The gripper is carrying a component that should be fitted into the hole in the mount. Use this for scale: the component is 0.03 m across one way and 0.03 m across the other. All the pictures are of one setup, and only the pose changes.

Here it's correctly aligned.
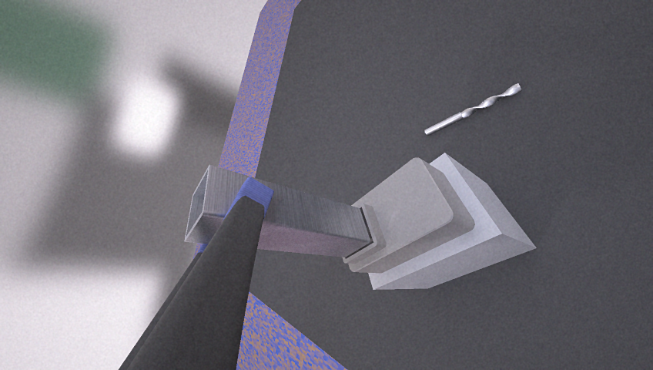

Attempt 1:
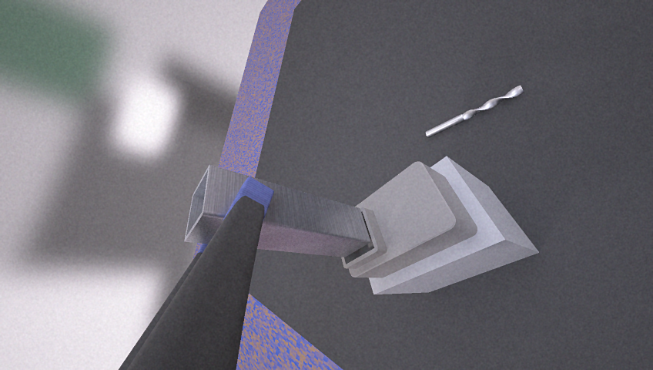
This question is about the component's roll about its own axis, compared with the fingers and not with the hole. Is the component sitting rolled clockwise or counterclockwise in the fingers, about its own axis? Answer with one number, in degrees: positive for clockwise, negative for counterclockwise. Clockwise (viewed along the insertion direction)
0

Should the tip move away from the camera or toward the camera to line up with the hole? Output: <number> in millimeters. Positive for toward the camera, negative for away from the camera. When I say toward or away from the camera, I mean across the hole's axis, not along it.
2.0
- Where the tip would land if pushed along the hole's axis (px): (352, 232)

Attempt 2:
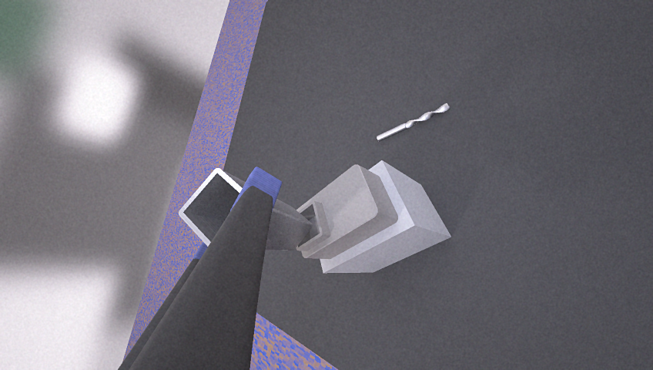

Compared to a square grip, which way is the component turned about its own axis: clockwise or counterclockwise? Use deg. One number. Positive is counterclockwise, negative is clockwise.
22

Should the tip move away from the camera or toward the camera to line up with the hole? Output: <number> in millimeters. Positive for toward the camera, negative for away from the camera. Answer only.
5.8
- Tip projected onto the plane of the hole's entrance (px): (300, 229)

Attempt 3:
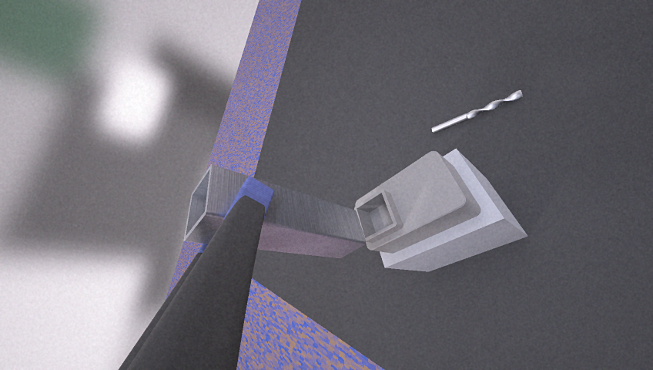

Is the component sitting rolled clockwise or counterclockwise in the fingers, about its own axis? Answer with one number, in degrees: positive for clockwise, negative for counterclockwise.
0

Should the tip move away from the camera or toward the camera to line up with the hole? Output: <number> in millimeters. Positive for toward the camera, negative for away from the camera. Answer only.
-1.6
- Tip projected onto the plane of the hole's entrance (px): (369, 238)

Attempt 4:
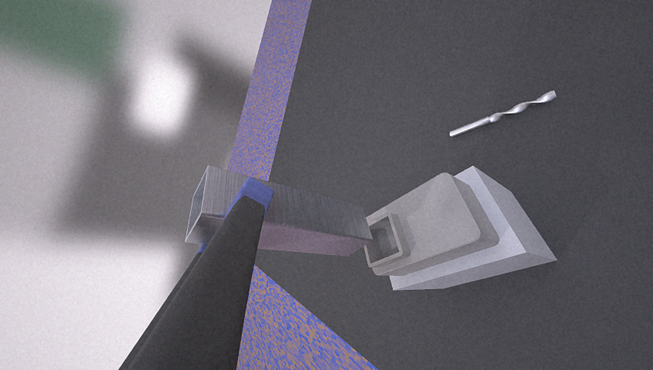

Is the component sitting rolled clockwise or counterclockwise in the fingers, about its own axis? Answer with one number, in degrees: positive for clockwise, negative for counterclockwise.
0

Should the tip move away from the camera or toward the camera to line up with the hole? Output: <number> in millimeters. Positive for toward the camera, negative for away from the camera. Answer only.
1.9
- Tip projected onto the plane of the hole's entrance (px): (377, 235)

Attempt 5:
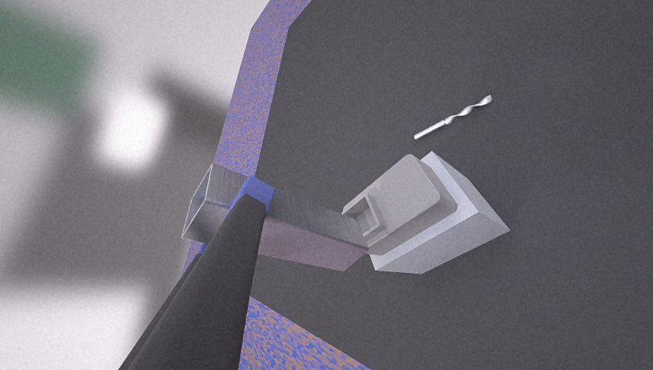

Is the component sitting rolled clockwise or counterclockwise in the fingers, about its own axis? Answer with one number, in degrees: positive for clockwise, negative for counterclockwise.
-11

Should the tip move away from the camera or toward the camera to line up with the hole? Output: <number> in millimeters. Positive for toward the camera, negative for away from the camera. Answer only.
-21.5
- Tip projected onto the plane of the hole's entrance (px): (372, 248)

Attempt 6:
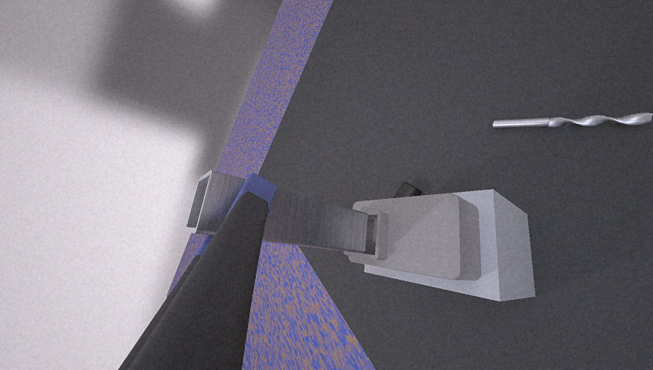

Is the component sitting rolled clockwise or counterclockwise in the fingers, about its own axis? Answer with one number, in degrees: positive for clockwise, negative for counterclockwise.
28

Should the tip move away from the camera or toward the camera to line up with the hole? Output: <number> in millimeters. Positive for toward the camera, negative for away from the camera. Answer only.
0.1
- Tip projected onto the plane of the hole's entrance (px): (361, 233)

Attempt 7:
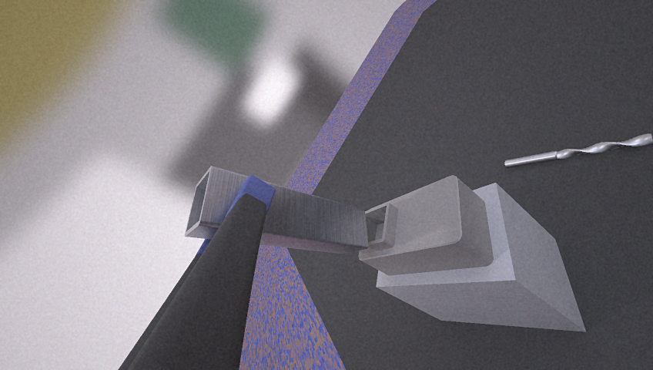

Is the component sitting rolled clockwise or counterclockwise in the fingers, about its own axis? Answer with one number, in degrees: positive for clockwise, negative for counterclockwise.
15

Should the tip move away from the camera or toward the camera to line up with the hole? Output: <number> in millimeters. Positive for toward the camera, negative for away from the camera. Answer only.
-9.1
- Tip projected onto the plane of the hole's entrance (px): (368, 242)
